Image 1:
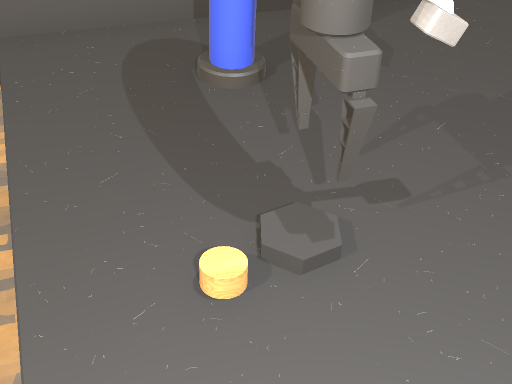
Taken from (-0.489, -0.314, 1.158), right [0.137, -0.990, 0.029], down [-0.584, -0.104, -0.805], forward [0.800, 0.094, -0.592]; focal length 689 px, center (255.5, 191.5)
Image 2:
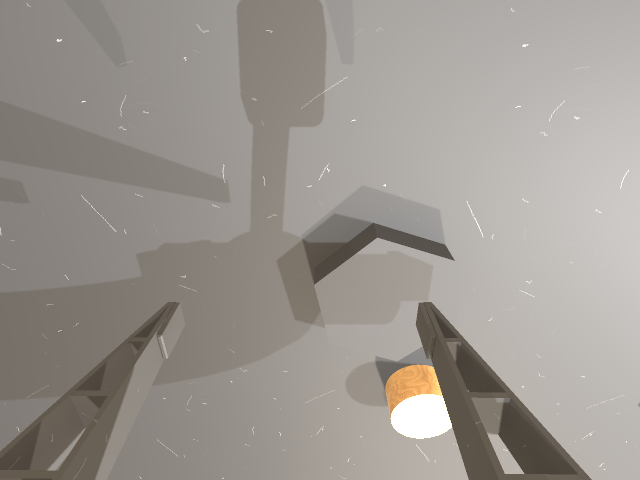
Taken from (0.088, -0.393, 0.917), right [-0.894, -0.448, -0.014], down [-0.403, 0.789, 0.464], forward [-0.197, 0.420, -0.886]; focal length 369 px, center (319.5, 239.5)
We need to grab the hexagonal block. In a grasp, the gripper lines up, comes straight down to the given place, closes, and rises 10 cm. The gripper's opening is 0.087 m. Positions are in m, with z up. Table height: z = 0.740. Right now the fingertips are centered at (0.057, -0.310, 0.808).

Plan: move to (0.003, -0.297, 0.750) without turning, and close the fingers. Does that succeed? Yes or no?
Yes
